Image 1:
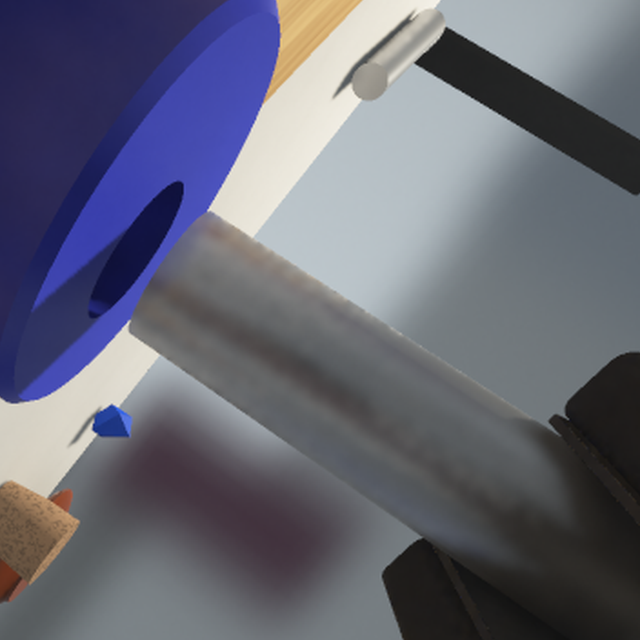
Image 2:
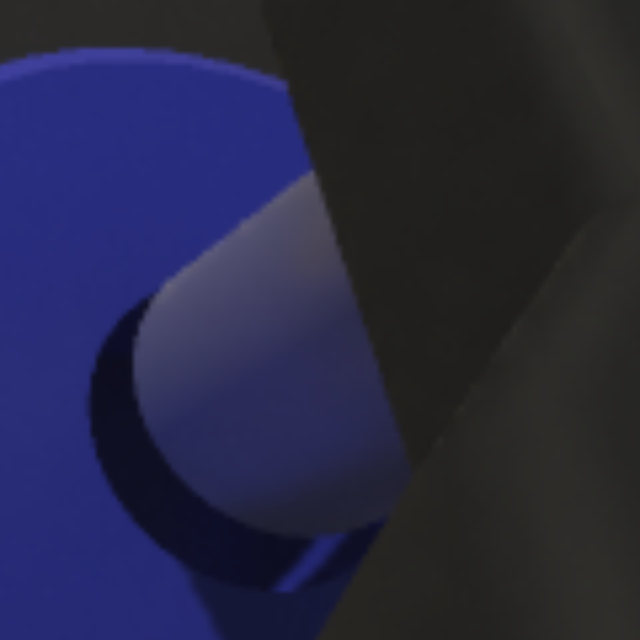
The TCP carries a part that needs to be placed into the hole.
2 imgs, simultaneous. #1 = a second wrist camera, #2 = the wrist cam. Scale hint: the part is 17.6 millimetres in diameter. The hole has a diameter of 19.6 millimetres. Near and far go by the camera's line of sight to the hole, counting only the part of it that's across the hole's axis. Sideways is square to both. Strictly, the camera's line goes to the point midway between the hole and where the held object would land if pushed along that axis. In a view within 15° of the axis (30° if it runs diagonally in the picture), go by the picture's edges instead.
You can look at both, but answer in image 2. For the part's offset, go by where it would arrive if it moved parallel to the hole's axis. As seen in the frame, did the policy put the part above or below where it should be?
Above
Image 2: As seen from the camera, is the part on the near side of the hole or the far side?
far
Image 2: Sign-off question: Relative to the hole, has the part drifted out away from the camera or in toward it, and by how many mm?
Out away from the camera, 0.9 mm
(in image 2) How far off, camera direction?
0.9 mm too far from the camera.
